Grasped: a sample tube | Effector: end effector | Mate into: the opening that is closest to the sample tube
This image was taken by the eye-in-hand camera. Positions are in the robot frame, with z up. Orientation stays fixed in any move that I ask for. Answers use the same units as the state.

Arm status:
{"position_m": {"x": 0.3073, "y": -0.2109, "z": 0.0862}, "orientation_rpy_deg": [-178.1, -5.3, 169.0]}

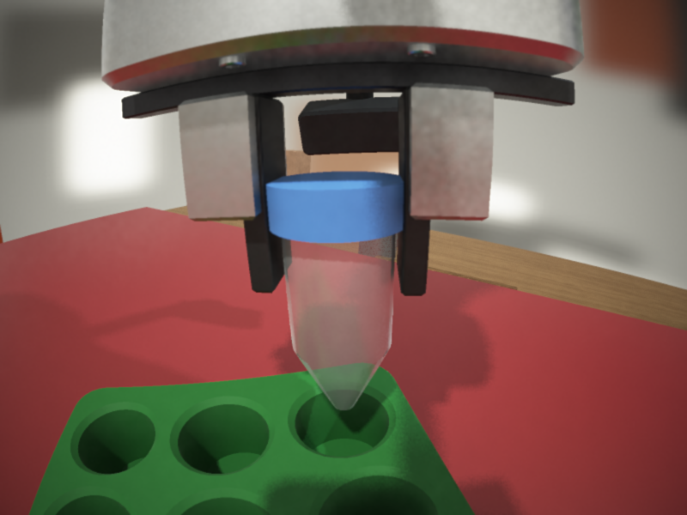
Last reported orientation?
[-178.1, -5.3, 169.0]
